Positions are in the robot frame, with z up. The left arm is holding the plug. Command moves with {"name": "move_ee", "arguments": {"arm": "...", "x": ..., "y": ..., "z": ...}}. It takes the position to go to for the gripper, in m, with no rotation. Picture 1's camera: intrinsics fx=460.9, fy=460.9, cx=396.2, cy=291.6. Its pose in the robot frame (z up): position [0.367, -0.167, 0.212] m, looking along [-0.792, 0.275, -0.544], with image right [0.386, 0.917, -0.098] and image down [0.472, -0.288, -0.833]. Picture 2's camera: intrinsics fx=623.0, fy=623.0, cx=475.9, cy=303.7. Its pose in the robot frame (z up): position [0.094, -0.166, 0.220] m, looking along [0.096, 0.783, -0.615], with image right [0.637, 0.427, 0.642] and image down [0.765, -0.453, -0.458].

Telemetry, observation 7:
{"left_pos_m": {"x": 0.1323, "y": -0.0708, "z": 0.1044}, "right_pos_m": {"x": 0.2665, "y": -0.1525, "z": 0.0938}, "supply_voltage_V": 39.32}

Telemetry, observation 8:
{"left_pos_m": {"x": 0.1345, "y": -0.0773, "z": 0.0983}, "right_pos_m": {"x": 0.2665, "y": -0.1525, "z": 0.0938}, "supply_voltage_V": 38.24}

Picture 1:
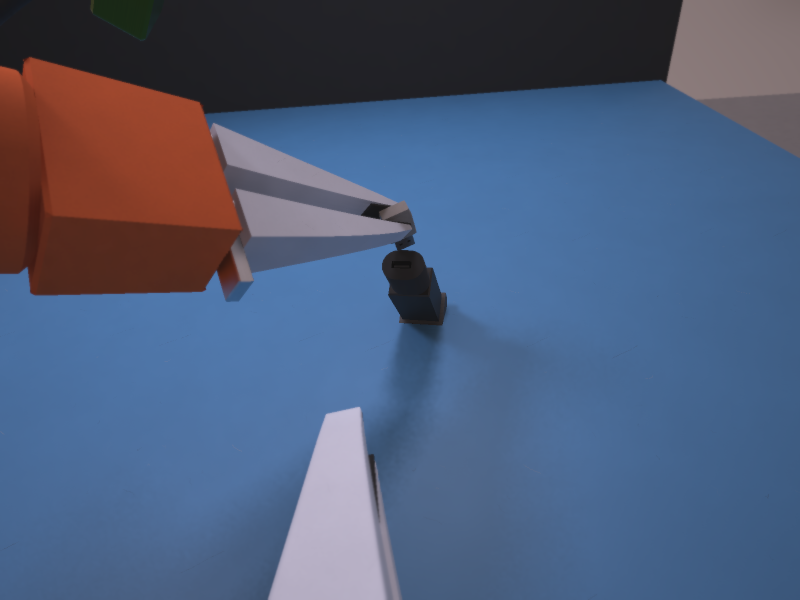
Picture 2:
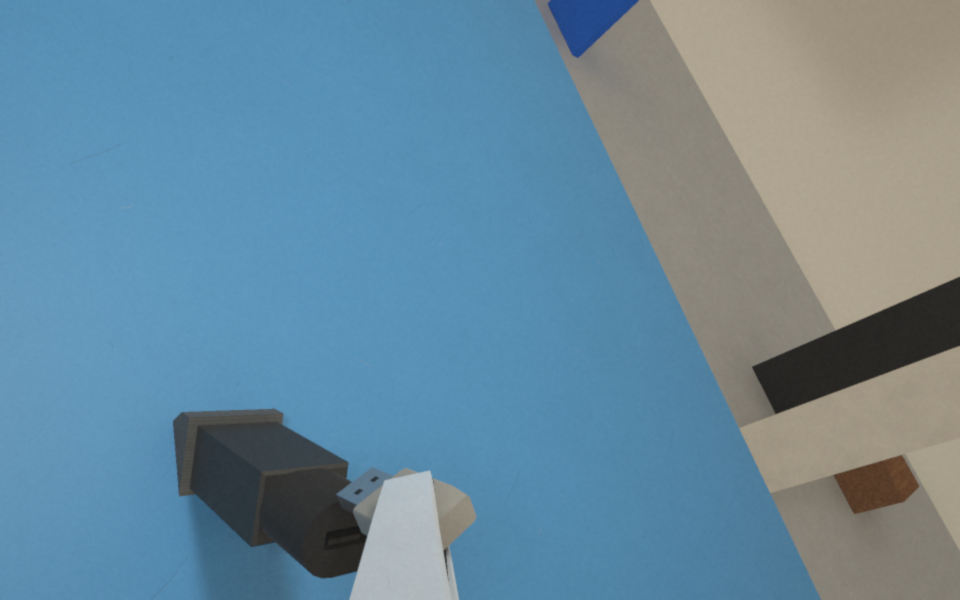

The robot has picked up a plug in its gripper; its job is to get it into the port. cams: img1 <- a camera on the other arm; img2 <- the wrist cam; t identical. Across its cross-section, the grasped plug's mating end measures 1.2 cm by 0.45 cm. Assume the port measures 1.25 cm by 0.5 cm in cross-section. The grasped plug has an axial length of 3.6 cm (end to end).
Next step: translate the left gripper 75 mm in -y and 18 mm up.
{"name": "move_ee", "arguments": {"arm": "left", "x": 0.1345, "y": -0.1523, "z": 0.1163}}
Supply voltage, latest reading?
38.24 V
